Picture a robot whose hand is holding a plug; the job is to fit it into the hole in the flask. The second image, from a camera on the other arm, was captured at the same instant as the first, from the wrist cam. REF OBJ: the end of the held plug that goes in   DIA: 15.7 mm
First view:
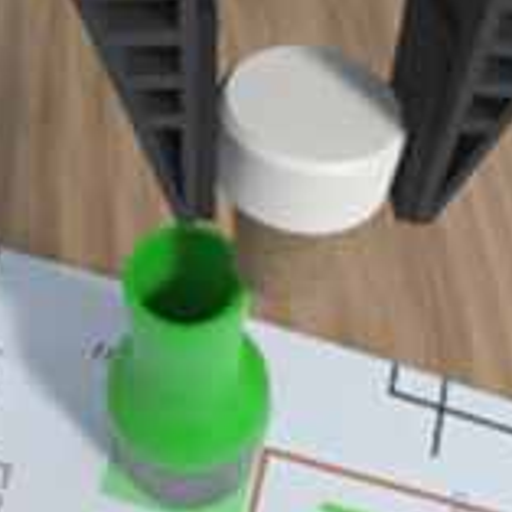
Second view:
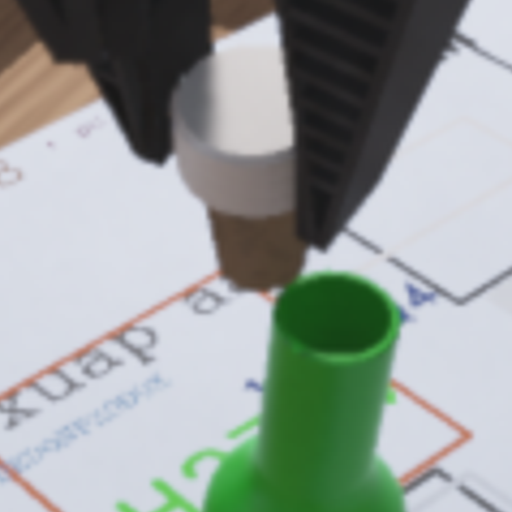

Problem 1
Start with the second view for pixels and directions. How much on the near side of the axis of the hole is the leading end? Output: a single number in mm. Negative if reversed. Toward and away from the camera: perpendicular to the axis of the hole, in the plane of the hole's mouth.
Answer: -6.2
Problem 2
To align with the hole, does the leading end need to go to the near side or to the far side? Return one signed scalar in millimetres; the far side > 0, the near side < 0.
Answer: -6.2
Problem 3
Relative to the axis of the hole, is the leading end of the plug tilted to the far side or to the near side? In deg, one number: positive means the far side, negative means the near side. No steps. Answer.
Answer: 6
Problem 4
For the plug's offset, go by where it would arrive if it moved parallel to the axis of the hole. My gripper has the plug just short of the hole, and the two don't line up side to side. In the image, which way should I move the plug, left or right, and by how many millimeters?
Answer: Right, 11.8 mm
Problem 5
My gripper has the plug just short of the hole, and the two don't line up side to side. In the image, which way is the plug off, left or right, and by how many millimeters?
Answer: Left, 11.8 mm
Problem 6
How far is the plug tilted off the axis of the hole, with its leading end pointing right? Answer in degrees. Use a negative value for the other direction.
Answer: 6
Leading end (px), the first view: (278, 264)
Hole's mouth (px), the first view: (186, 276)
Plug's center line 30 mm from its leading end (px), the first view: (312, 110)
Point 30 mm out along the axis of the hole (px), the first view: (184, 154)
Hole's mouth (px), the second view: (336, 314)
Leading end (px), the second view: (262, 256)
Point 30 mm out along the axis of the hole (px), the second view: (362, 157)
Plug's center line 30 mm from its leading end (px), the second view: (254, 107)
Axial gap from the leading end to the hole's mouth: 3.6 mm
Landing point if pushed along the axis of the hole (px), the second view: (260, 273)
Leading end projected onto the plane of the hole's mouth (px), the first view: (276, 275)
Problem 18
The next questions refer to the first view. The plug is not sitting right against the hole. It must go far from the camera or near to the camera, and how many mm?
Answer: Near to the camera, by 1.6 mm.
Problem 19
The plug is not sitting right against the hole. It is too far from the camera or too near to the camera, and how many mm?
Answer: Too far from the camera, by 1.6 mm.
